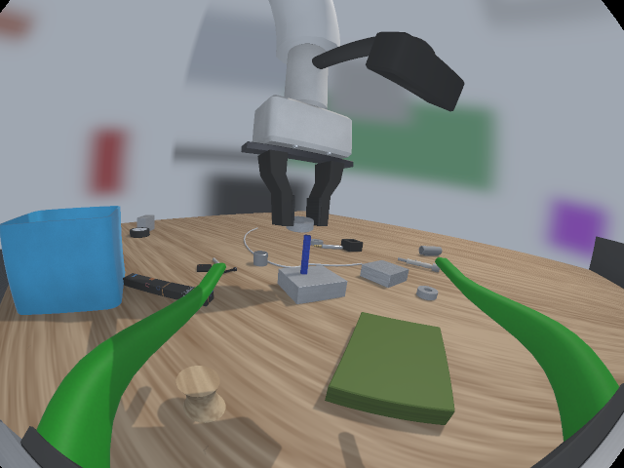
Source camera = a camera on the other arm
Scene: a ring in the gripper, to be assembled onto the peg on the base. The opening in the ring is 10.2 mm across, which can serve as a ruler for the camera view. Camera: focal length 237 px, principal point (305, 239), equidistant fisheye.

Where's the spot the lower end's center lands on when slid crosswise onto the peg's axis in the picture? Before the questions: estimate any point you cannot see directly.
(308, 227)
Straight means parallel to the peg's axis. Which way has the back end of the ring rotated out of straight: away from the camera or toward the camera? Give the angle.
Toward the camera, 9°
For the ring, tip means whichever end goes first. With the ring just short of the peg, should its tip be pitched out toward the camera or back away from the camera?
Out toward the camera
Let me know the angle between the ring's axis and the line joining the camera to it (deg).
72°
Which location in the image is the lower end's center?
(299, 228)
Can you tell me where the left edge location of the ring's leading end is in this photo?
(286, 227)
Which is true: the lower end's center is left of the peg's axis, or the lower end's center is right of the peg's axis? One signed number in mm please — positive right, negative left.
-7.8
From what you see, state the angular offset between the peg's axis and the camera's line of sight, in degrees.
79°
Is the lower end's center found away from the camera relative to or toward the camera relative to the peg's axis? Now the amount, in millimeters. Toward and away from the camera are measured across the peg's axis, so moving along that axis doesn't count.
Unclear from this view: probably between 16.0 mm toward and 4.0 mm away. A closer look or another angle would help.
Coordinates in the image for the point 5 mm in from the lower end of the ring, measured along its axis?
(300, 222)
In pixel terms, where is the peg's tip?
(307, 235)
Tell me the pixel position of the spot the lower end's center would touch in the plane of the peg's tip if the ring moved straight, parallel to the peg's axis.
(298, 236)
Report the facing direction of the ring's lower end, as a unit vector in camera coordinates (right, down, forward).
[-0.08, 0.93, 0.35]
